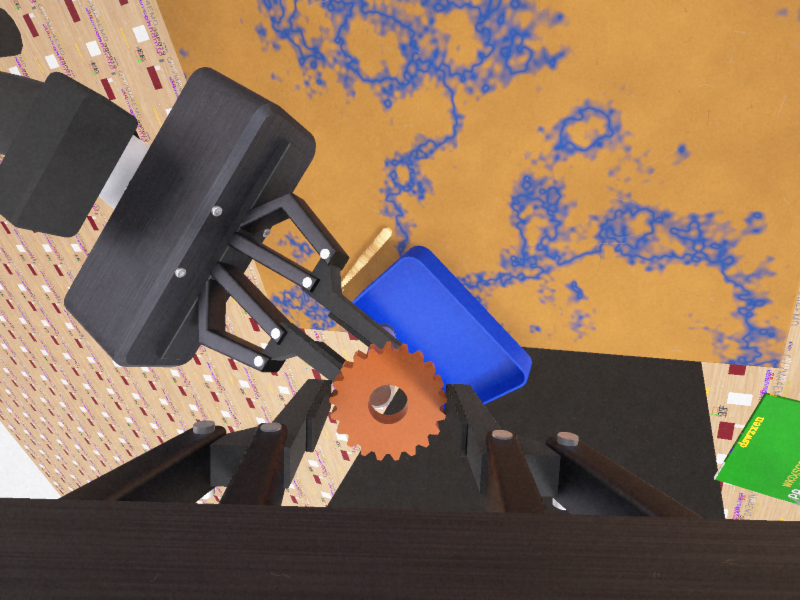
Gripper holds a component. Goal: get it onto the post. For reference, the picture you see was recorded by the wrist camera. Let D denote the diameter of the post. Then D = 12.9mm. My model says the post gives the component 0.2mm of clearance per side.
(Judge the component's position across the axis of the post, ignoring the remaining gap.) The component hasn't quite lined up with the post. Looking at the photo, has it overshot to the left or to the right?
It has overshot to the right.
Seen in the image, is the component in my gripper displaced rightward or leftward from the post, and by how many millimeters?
Rightward, 4.3 mm
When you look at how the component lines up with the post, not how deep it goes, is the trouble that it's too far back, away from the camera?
No
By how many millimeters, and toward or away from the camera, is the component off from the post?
1.6 mm toward the camera.
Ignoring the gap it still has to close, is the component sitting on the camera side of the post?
Yes
